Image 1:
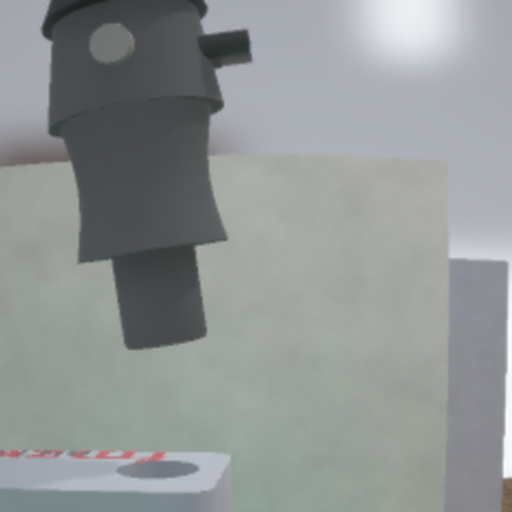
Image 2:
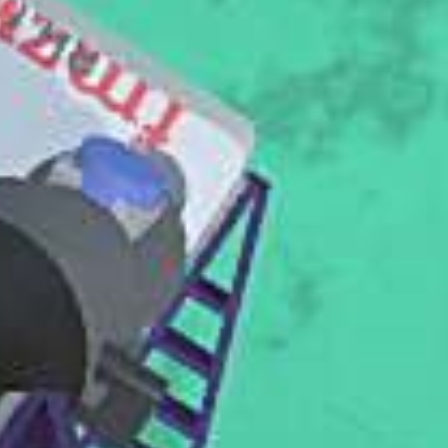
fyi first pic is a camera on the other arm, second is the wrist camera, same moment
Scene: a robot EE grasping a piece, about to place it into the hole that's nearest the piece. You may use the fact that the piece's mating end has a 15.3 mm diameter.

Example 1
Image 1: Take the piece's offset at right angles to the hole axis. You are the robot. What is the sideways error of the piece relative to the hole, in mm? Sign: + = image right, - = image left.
+2.0 mm

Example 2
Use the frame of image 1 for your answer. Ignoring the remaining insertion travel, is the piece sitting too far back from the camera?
Yes.

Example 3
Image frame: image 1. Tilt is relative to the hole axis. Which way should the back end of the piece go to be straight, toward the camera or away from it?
Away from the camera, by 3°.

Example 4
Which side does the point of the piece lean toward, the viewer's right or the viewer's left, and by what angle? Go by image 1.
The viewer's right, 8°

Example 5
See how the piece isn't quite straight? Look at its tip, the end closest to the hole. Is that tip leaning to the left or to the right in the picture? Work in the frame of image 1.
Right

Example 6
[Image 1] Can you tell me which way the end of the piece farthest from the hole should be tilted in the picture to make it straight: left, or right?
Right
